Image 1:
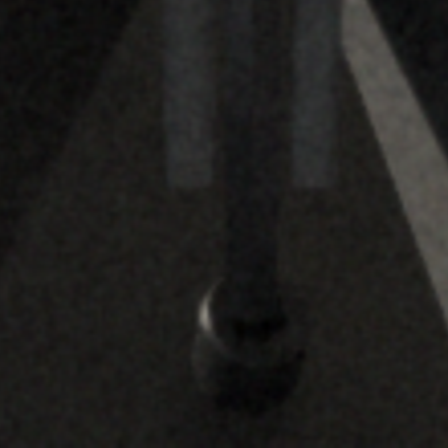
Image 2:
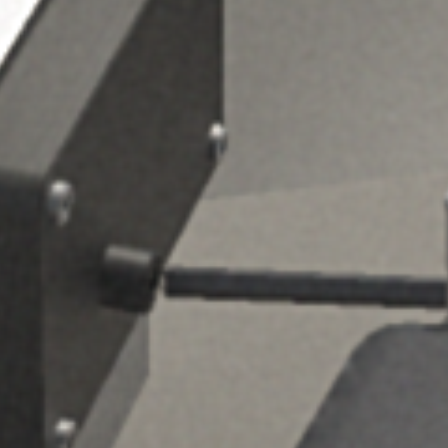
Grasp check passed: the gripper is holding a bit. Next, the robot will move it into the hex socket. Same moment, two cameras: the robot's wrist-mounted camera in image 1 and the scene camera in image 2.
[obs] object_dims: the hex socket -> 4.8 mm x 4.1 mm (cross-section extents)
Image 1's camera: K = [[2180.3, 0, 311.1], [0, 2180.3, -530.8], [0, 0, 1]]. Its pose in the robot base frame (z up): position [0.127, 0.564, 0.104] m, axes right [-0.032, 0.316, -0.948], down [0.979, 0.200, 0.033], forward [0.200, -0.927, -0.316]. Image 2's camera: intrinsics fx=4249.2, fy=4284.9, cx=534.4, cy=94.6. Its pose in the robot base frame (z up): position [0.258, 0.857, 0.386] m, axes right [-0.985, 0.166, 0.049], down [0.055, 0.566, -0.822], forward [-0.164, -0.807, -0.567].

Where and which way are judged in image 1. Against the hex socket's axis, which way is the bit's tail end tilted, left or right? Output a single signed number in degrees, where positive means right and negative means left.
-8
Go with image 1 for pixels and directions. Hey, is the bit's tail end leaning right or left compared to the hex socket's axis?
Left
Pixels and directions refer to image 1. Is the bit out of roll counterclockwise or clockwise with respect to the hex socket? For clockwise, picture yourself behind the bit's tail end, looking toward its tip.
Clockwise
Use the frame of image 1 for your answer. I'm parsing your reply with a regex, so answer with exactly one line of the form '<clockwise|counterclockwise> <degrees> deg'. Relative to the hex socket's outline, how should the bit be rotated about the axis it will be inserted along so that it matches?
counterclockwise 16 deg
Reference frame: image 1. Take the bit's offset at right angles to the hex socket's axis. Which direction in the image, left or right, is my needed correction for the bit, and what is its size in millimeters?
Right, 0.6 mm
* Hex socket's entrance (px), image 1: (257, 313)
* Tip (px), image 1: (251, 302)
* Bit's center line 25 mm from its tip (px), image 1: (252, 55)
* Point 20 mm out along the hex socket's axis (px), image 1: (298, 131)
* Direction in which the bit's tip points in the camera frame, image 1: [-0.02, 0.85, 0.52]
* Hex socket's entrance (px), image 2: (153, 284)
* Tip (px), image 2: (164, 282)
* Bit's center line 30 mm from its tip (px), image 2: (397, 291)
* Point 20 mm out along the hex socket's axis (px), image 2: (305, 312)
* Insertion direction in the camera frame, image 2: [-0.97, -0.17, 0.16]
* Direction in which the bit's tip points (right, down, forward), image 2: [-0.98, -0.03, 0.17]
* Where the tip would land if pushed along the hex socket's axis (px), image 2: (153, 279)
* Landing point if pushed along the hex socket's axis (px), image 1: (248, 315)
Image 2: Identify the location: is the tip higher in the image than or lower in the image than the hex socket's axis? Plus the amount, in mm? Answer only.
Higher, 0.5 mm
